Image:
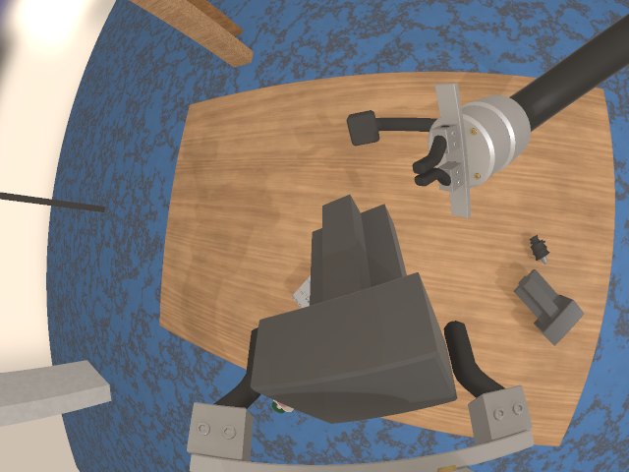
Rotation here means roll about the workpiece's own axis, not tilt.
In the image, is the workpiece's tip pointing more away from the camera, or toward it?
Away

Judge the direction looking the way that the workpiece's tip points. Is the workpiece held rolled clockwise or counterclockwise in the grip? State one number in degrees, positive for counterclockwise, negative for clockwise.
+28

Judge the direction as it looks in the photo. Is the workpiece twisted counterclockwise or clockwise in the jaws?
Counterclockwise
